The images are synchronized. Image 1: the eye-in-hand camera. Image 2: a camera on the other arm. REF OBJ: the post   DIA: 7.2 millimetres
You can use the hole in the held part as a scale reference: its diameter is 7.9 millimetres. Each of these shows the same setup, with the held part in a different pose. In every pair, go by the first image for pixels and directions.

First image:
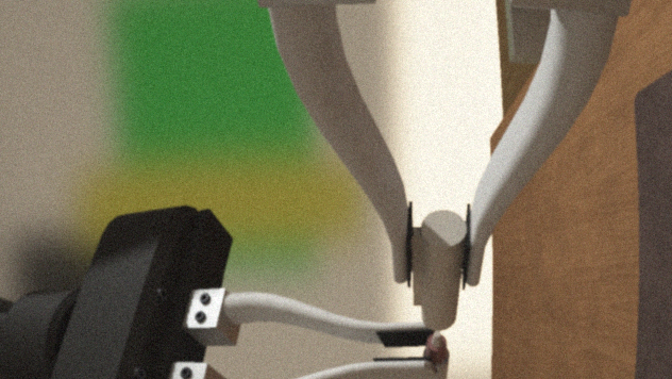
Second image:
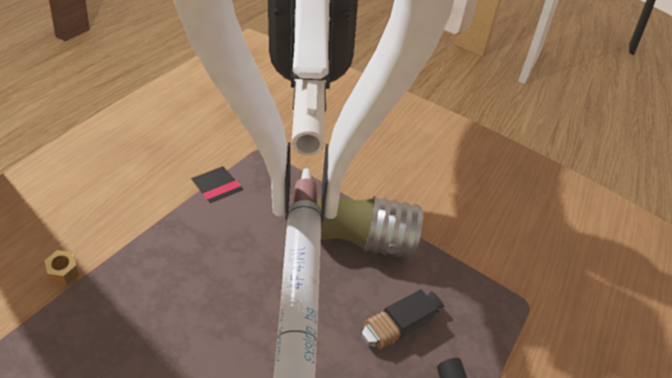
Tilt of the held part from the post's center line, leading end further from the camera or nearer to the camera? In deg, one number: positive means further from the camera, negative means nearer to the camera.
0
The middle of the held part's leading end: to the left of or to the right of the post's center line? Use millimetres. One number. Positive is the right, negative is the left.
0.0
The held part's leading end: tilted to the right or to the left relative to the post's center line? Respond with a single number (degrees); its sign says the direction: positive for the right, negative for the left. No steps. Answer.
0
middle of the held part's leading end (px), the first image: (438, 315)
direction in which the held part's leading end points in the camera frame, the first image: [0.08, 0.54, 0.84]

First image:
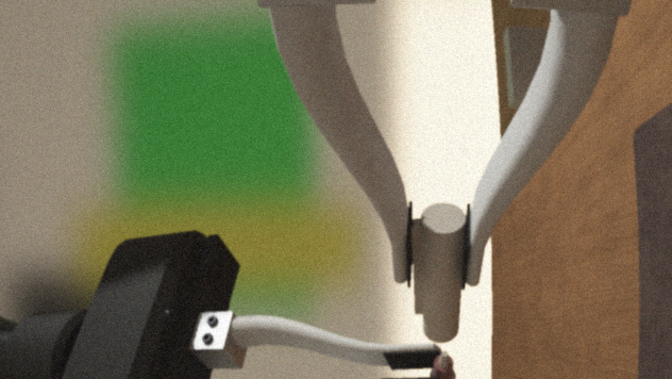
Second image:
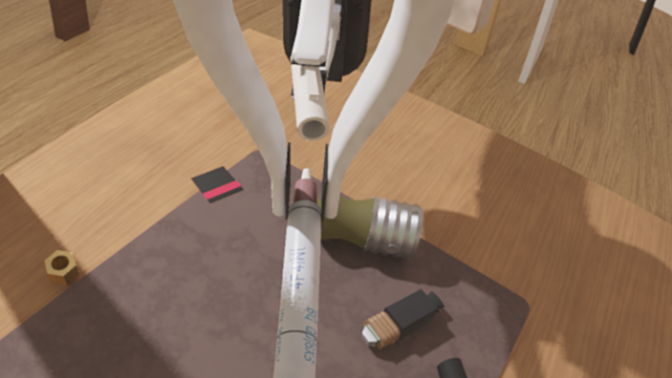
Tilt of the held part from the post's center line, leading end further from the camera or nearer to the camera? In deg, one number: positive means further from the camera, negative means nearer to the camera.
-6
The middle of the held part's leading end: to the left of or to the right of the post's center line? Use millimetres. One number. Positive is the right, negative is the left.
-1.9
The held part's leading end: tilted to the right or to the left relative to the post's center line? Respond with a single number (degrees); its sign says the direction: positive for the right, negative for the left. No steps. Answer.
1
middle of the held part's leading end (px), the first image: (440, 328)
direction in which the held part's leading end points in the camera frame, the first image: [0.08, 0.68, 0.73]

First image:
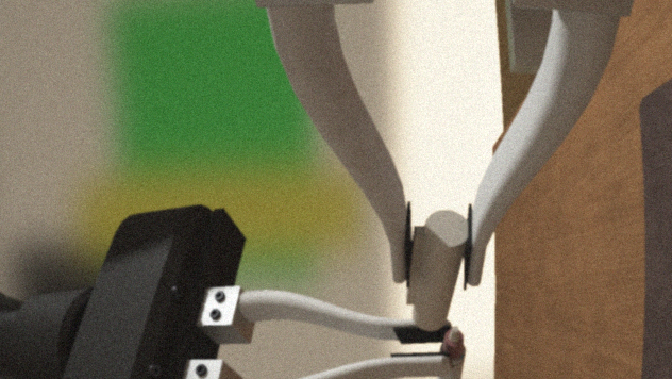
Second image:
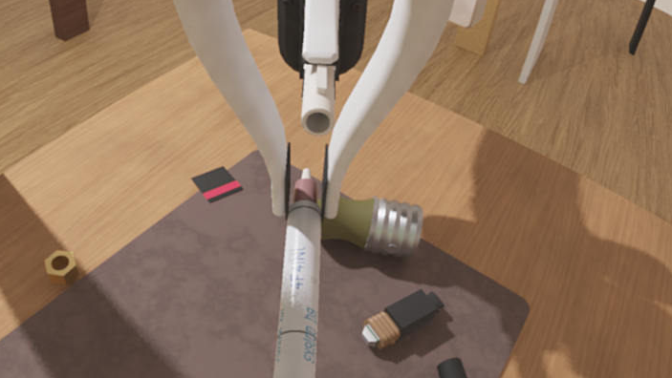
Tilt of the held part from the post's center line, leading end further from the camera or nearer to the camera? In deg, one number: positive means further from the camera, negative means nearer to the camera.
1
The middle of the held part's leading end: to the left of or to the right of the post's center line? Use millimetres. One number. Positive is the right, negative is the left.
-8.3
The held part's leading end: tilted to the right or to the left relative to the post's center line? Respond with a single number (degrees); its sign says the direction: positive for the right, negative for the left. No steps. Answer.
-5
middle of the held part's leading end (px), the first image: (429, 315)
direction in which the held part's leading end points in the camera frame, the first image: [0.00, 0.54, 0.84]

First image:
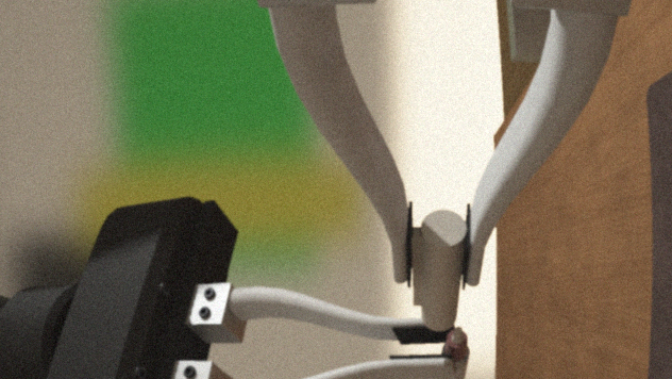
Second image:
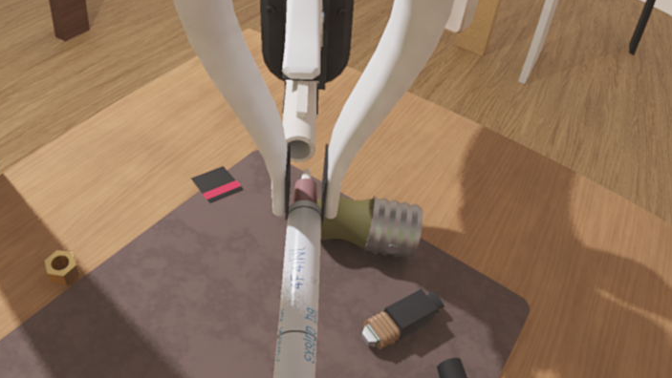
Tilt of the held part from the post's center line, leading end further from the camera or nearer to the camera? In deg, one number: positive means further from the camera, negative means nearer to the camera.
0
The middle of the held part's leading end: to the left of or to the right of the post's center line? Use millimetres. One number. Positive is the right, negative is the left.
-6.3
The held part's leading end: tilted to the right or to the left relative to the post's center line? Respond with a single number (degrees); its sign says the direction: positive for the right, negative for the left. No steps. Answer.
0
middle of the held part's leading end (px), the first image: (439, 315)
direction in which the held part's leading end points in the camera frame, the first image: [0.08, 0.55, 0.83]

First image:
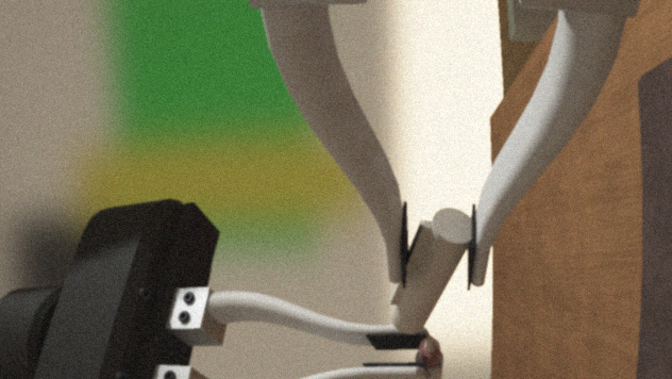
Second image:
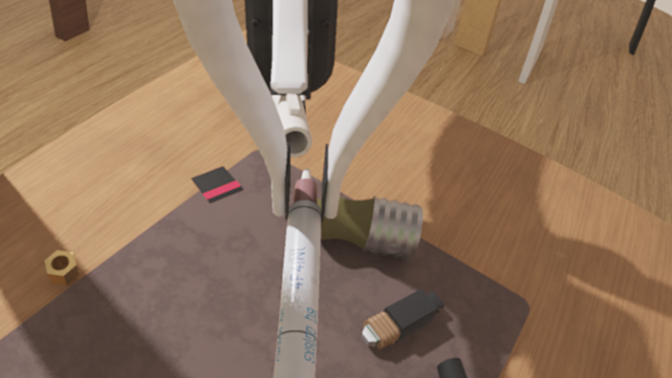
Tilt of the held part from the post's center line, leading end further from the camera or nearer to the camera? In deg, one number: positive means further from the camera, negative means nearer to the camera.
-6
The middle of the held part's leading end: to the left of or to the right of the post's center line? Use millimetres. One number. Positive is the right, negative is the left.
-6.6
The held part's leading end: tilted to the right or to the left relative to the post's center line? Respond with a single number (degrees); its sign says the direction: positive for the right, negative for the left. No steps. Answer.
-16
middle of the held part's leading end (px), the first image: (407, 318)
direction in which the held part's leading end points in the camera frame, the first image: [-0.19, 0.58, 0.79]
